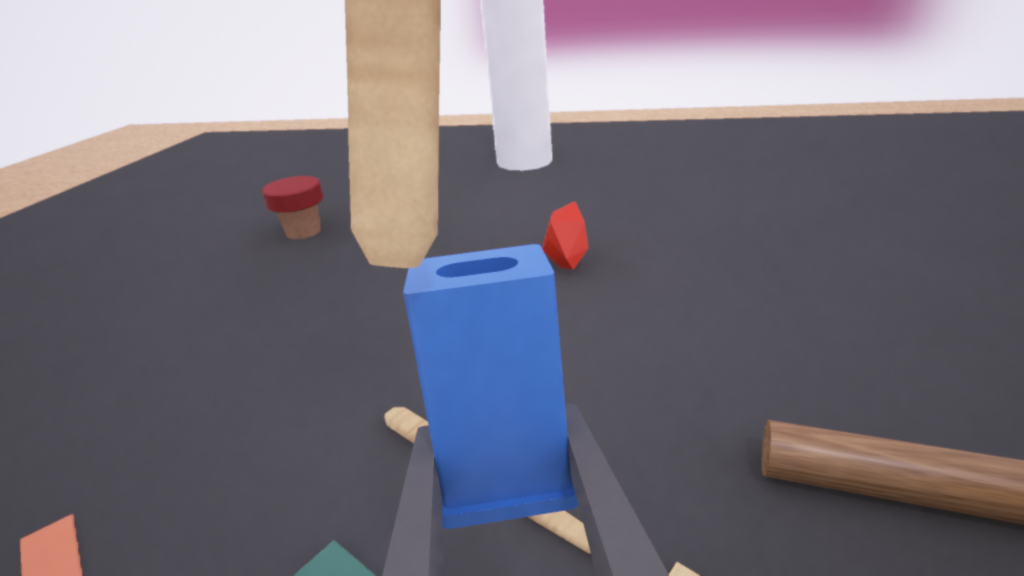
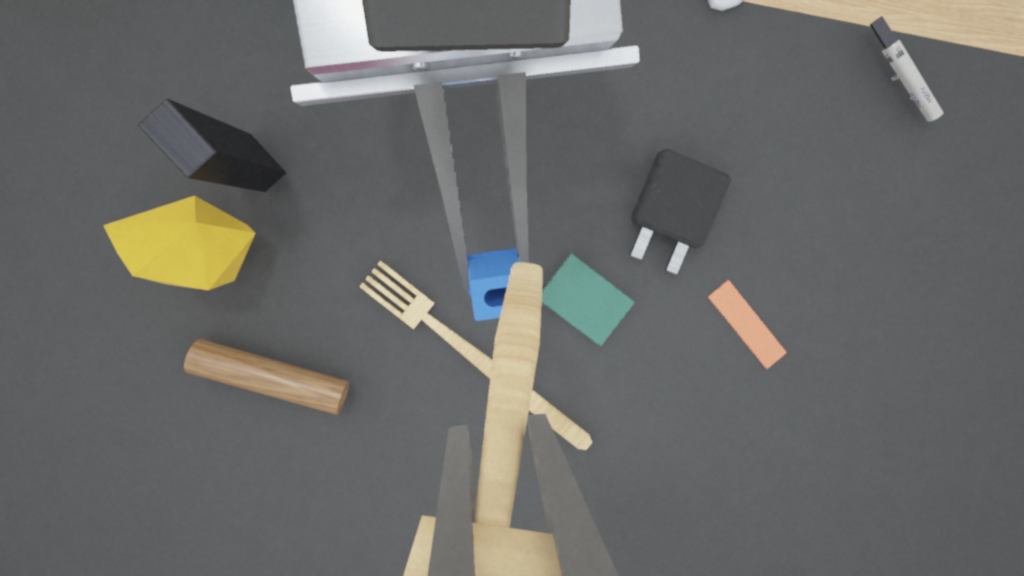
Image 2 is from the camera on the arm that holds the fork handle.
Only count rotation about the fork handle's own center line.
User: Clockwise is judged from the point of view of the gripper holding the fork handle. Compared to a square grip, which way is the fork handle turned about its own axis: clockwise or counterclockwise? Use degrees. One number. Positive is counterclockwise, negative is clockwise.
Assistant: -13
